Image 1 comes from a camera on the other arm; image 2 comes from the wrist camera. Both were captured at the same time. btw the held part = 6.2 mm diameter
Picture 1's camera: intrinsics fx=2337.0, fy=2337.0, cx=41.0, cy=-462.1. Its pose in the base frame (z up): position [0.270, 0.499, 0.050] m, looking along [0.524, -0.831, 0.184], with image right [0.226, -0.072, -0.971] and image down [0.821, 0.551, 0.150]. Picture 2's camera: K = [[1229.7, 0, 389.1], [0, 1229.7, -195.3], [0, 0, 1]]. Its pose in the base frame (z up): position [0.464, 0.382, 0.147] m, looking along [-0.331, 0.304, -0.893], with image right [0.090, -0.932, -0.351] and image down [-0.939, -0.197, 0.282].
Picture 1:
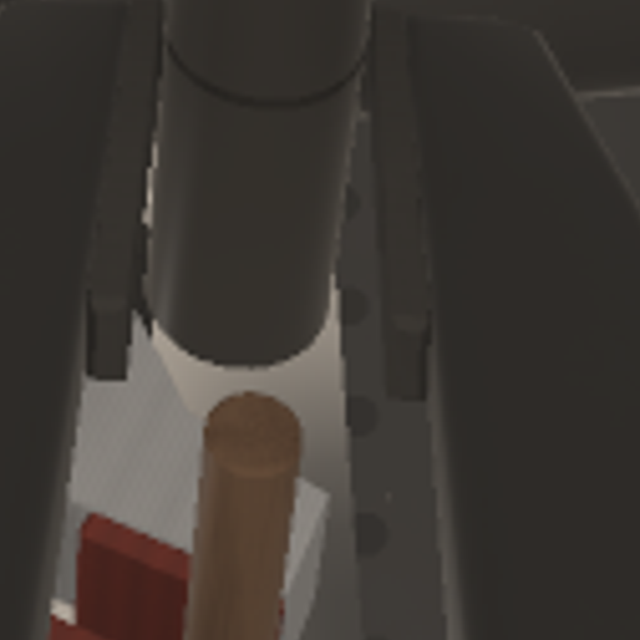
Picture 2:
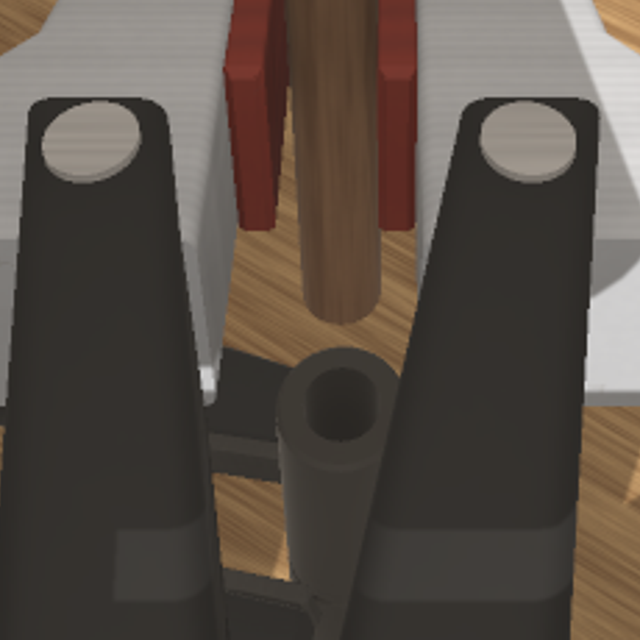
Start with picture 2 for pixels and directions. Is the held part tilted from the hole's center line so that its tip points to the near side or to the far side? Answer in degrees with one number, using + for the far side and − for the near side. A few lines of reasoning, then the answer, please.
If it were straight, the held part would be seen about 36° from end-on
It's seen about 36° from end-on
Its tail end leans 36 - 36 = 0°
Final answer: 0
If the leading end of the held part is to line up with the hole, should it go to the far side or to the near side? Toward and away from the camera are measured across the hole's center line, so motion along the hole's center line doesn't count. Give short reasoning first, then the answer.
Picture 2: tip at (341, 293), hole at (341, 403)
Picture 1: tip at (254, 430), hole at (236, 295)
Let g be the gap along the axis, d the offset away from picture 2's camera, and s the offset to the right in picture 2
s ≈ 0.3 mm
In picture 2 it looks 7.9 mm out along the axis: 0.52 g + 0.86 d = 7.9
In picture 1 it looks 1.9 mm across the axis (right is positive): 0.94 d + 0.35 s = 1.9
Solving: g = 12.0 mm, d = 1.9 mm
Final answer: near side
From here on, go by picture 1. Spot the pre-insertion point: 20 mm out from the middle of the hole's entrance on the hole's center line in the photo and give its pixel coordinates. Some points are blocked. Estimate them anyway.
(215, 498)
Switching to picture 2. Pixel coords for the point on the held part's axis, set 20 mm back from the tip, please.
(335, 115)
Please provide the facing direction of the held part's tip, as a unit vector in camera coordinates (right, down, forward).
[0.00, 0.84, 0.54]
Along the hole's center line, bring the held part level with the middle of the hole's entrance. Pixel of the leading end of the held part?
(344, 381)
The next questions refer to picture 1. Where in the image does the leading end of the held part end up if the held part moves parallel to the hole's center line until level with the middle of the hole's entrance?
(268, 304)
